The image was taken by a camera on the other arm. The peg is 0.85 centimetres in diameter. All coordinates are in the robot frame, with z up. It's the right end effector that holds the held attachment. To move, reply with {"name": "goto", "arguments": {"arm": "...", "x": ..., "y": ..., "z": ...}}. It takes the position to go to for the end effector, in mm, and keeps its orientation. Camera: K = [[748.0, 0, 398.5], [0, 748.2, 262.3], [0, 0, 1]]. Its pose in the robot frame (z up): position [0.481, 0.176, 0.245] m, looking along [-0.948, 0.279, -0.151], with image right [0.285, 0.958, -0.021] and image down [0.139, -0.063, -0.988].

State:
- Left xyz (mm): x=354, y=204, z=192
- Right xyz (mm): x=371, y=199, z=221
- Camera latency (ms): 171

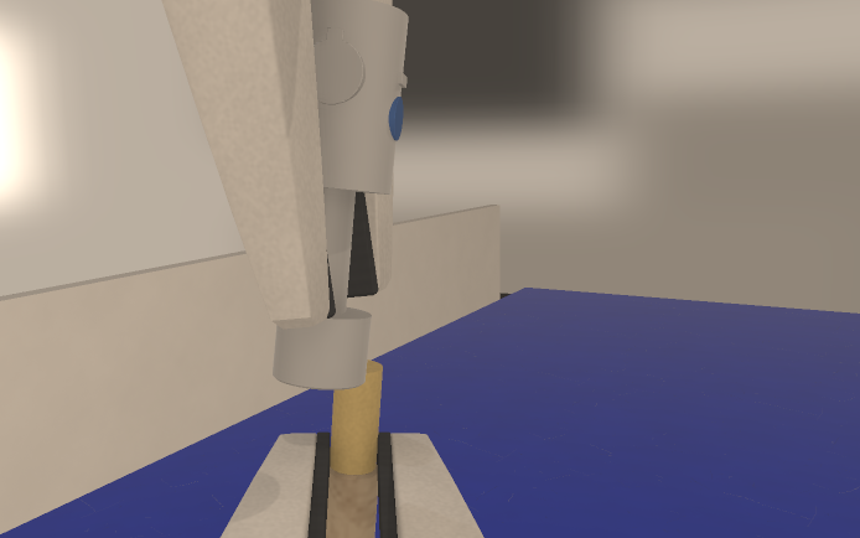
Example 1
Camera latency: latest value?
171 ms
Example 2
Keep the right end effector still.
{"name": "goto", "arguments": {"arm": "right", "x": 371, "y": 199, "z": 221}}
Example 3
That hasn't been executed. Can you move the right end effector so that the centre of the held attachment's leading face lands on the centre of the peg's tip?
{"name": "goto", "arguments": {"arm": "right", "x": 354, "y": 209, "z": 217}}
